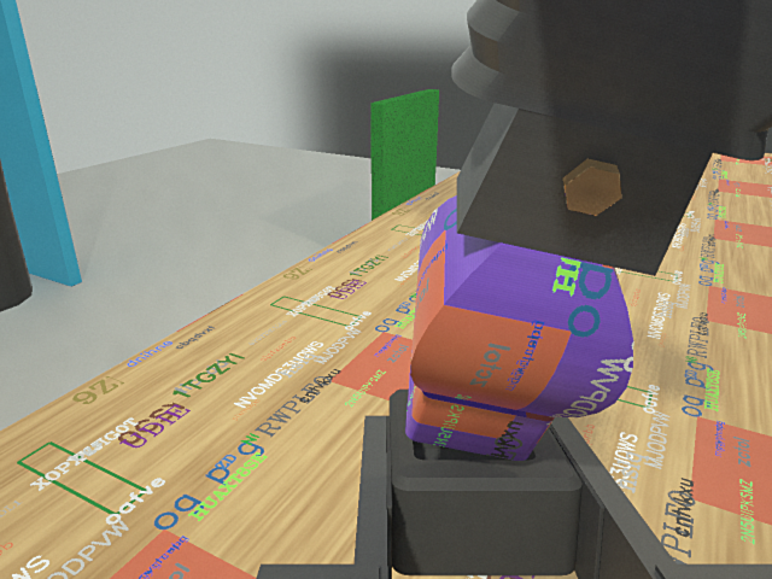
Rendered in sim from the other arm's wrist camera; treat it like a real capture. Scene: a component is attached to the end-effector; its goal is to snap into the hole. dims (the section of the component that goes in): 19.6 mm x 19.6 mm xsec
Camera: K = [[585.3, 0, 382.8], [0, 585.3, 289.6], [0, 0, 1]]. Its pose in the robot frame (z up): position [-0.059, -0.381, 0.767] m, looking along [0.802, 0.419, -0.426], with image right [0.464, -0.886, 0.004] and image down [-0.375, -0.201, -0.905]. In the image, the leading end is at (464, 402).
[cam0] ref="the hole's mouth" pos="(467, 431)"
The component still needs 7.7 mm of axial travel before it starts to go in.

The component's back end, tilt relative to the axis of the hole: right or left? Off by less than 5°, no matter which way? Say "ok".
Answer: right
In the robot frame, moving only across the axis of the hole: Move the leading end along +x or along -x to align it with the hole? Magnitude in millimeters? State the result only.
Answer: +x, 5 mm
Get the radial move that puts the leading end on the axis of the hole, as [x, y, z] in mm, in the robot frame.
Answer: [4.8, 1.0, -1.0]
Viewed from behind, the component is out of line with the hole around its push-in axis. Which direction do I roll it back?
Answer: Counterclockwise
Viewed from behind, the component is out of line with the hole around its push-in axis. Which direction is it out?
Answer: Clockwise
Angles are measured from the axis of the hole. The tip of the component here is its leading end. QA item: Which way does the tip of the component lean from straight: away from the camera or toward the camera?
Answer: The tip leans 29° away from the camera.
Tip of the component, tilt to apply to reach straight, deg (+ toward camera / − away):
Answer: 29°
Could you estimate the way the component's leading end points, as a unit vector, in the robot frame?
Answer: [0.18, 0.31, -0.93]
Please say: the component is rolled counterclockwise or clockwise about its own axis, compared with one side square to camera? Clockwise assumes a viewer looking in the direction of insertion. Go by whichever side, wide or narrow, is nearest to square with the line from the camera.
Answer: counterclockwise
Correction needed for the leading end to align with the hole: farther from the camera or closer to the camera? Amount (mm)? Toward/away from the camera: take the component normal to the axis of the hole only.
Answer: farther, 5 mm
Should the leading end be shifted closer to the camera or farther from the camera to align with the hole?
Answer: farther
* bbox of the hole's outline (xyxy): [409, 408, 538, 460]
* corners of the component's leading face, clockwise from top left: (413, 349), (515, 369), (523, 462), (406, 439)
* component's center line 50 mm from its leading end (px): (596, 131)
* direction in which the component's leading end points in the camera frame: [-0.19, 0.72, 0.67]
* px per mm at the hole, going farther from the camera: 2.6
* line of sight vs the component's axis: 40°
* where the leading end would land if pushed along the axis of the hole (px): (463, 444)
